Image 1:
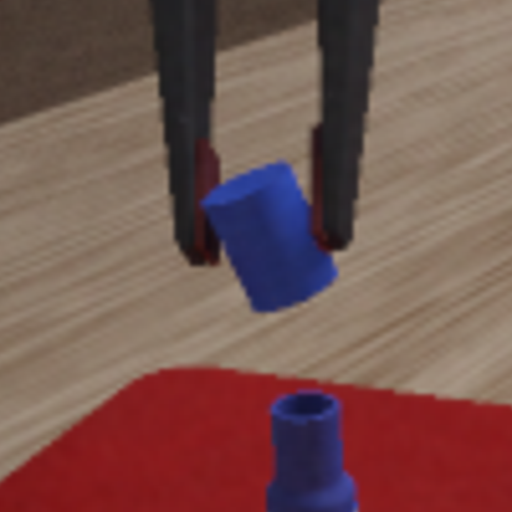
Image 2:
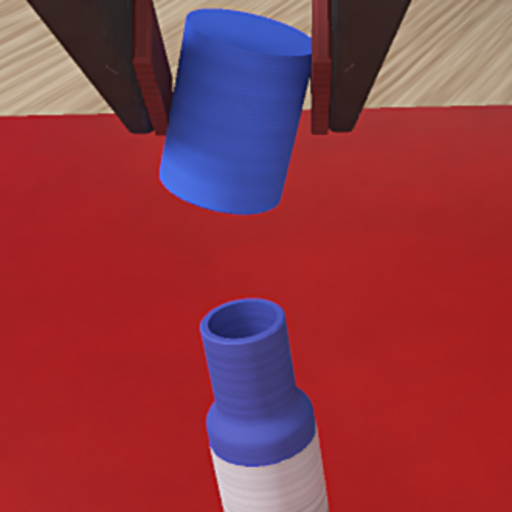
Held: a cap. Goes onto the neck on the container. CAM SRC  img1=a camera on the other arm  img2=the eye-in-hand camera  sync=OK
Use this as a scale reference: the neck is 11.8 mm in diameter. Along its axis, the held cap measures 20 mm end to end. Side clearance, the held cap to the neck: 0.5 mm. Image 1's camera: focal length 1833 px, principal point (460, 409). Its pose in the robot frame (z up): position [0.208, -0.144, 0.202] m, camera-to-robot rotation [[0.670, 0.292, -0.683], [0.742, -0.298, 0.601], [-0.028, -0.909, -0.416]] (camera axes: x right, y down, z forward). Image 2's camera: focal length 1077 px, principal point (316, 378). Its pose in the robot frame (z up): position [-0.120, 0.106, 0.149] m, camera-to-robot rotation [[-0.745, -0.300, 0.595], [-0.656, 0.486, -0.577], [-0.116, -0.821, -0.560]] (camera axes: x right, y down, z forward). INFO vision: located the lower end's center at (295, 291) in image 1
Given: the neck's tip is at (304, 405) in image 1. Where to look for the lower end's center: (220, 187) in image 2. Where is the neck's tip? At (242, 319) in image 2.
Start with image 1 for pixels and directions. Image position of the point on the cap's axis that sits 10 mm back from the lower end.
(270, 237)
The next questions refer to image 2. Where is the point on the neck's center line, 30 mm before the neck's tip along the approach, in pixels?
(204, 109)
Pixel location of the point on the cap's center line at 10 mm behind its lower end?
(235, 111)
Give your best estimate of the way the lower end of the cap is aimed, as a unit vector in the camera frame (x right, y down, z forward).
[-0.23, 0.82, 0.53]
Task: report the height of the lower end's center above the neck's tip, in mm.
20.2
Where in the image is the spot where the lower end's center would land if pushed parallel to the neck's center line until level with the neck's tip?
(245, 323)
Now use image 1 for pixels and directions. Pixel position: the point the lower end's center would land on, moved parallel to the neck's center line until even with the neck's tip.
(303, 402)
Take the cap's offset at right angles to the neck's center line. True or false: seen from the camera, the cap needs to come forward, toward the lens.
True
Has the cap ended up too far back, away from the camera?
Yes
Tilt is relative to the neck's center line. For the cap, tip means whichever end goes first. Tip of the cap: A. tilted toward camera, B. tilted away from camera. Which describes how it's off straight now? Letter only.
A
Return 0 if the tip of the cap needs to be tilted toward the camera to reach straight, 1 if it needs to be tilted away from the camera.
1
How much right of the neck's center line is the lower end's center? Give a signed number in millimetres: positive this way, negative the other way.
-0.2
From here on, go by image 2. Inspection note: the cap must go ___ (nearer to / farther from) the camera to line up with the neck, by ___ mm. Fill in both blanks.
Farther from, 1.2 mm
